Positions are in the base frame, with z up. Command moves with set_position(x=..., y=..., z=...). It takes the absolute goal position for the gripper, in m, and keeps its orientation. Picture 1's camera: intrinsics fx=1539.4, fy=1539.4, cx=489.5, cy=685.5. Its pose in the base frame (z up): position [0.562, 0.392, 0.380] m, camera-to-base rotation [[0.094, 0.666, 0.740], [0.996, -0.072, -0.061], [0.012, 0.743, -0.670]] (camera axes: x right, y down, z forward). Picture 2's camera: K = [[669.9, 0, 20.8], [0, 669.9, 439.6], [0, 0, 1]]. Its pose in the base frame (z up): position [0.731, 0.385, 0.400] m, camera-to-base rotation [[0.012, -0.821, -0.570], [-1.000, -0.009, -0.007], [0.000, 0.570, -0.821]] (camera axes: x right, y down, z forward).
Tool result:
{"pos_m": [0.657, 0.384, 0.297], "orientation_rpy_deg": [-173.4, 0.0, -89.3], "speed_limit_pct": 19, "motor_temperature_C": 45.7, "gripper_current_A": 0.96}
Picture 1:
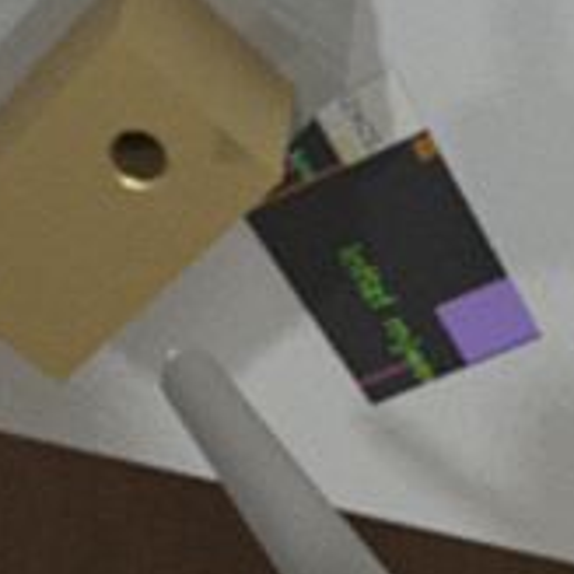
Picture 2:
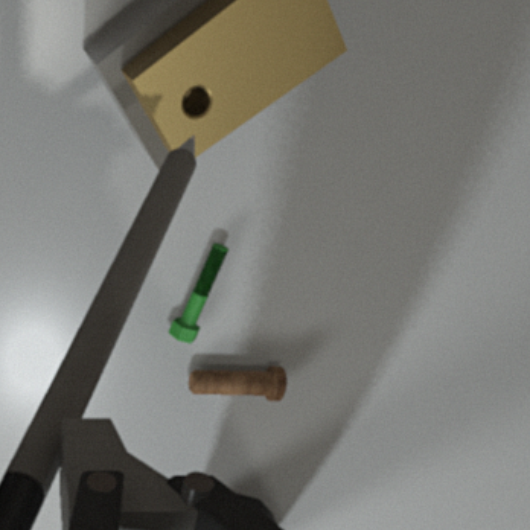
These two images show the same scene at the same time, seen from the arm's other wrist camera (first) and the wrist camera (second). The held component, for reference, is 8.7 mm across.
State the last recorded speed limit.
19%
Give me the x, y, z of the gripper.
[0.657, 0.384, 0.297]
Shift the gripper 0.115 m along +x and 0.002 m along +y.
set_position(x=0.772, y=0.386, z=0.297)
